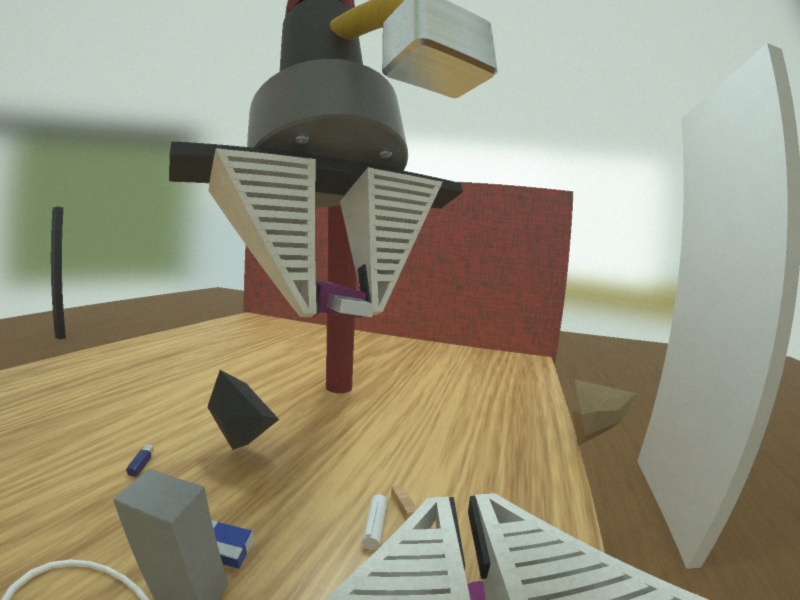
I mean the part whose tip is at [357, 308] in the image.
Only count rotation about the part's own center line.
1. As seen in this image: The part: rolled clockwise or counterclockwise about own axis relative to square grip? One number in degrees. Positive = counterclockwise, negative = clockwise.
-9
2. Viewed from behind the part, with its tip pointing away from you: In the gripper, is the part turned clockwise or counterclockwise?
counterclockwise
